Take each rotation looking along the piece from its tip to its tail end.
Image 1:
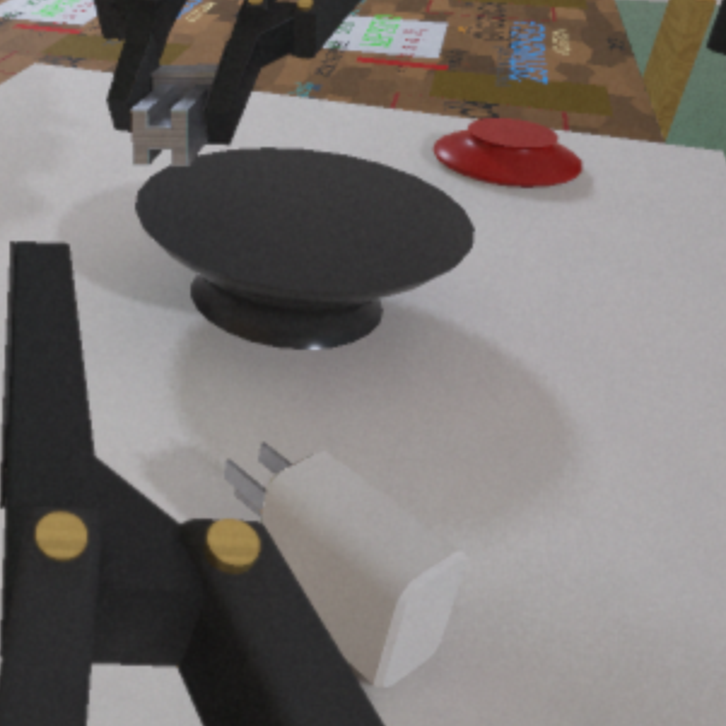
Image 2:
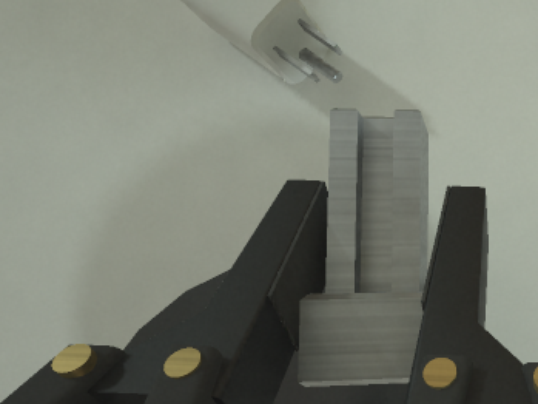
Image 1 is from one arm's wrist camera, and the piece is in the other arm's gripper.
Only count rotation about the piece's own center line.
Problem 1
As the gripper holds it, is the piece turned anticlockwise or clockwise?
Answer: anticlockwise
